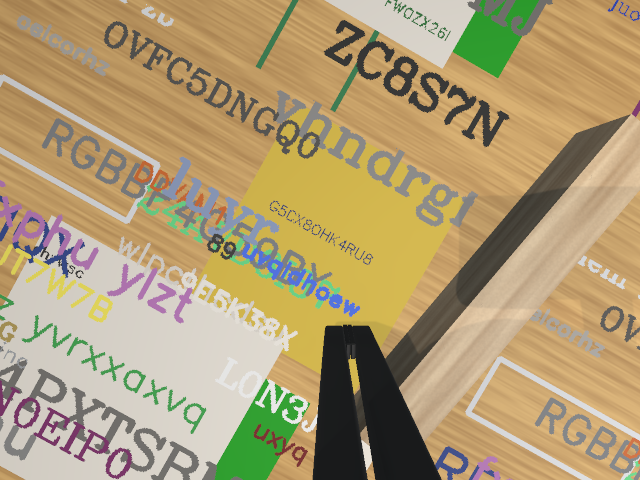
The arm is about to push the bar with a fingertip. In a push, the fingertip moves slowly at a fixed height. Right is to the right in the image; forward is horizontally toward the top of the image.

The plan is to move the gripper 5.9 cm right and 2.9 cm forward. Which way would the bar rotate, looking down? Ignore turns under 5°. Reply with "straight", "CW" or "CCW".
straight

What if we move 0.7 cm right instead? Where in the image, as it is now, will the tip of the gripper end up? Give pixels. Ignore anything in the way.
[366, 331]
